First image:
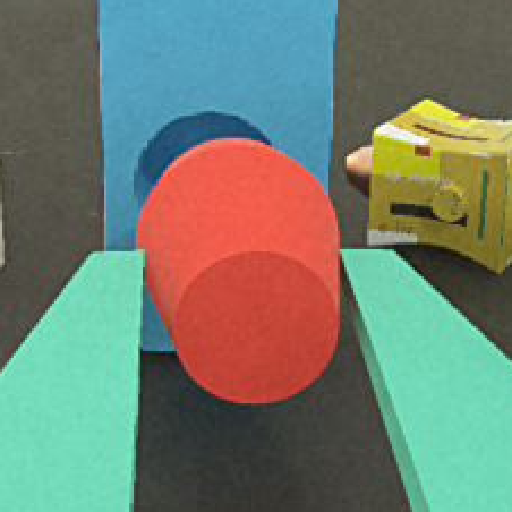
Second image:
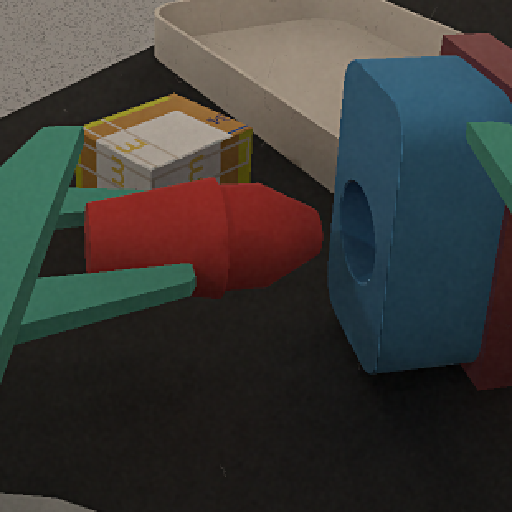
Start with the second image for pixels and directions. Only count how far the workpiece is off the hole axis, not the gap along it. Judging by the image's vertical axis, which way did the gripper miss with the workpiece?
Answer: Up

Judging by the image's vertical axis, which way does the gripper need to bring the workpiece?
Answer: Down

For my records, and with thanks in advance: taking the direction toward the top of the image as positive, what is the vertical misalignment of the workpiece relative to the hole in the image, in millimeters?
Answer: +1 mm

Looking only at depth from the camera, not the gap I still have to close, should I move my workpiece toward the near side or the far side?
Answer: Toward the far side.

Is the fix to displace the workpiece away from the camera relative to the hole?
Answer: Yes

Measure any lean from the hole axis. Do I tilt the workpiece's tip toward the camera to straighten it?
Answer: Yes.
